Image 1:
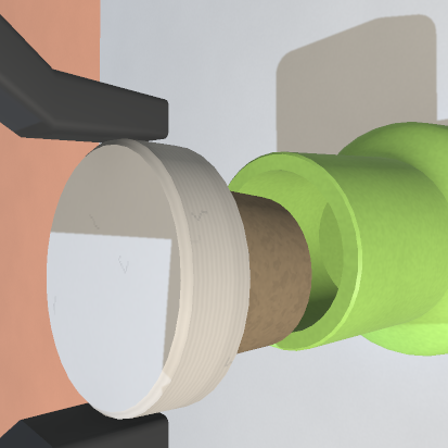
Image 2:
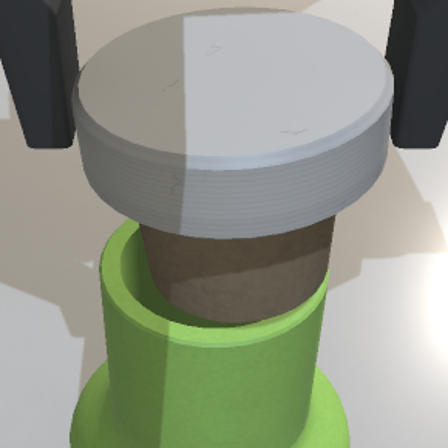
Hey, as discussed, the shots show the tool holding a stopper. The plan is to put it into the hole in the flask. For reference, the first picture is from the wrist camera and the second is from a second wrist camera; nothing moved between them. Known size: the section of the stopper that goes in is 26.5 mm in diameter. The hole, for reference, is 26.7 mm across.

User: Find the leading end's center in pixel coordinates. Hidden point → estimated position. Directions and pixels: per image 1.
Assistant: (253, 270)
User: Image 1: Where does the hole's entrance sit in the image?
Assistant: (276, 250)
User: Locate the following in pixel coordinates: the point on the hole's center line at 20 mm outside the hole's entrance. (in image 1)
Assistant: (180, 260)
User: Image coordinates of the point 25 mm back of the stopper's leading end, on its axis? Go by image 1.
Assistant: (124, 273)
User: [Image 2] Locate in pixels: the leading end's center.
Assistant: (238, 258)
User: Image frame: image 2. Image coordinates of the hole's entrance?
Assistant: (213, 260)
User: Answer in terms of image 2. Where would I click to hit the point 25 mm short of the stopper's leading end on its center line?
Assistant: (231, 98)
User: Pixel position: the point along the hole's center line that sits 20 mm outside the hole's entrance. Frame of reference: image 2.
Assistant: (216, 141)
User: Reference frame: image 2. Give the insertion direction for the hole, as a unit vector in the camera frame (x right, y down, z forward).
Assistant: [-0.01, 0.78, 0.63]
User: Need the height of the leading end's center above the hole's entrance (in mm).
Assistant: 2.7 mm
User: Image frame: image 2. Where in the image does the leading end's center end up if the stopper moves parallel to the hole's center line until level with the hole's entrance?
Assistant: (237, 273)
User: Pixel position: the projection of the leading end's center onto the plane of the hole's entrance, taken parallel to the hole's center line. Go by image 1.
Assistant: (264, 268)
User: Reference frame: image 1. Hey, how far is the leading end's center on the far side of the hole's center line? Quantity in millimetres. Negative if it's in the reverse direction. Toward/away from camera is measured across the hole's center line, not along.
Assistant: 3.1
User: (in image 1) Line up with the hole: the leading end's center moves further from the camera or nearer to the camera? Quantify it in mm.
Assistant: Nearer, 3.1 mm
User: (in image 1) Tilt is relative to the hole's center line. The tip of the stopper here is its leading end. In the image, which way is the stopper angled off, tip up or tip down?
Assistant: Tip down
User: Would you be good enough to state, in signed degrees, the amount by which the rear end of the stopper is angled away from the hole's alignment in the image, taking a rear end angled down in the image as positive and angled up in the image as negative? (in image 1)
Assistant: -4°
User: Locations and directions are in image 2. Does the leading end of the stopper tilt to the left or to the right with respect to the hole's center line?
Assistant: Right
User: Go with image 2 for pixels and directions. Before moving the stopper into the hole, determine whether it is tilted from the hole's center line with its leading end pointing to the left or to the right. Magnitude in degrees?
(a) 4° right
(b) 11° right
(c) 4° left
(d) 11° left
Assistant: a
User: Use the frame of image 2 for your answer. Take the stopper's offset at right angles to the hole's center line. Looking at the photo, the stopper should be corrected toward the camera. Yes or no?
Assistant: No
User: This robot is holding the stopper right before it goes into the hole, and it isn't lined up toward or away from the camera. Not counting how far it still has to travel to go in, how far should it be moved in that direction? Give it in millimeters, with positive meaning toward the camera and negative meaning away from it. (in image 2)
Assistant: -2.4 mm
